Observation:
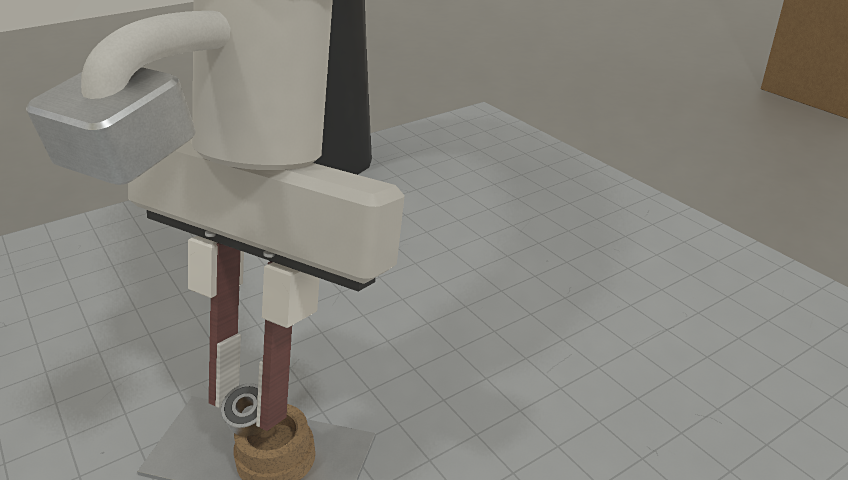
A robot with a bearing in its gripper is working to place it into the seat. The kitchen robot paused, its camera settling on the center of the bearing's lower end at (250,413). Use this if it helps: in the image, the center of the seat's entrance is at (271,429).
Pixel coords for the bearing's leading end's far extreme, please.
(245,394)

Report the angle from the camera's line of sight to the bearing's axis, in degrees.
32

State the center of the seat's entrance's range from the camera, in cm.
37.7 cm

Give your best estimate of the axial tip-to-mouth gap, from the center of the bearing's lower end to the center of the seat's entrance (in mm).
4.9

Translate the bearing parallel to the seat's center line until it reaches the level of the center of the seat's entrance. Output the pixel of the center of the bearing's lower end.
(251,420)

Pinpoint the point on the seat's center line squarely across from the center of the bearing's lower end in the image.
(269,422)

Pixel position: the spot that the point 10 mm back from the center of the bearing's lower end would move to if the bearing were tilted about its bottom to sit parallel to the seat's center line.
(247,399)

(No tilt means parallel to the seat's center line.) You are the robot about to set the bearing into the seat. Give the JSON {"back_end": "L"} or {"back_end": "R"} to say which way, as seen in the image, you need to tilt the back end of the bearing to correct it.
{"back_end": "R"}

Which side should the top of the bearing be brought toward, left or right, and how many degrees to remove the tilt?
Right, 10°

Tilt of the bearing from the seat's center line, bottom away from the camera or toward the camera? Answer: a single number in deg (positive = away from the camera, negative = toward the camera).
+15

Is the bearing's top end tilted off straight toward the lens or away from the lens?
Toward the lens, 15 degrees.

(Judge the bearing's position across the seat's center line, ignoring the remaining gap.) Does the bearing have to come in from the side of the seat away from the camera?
Yes

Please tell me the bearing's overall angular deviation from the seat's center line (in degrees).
18
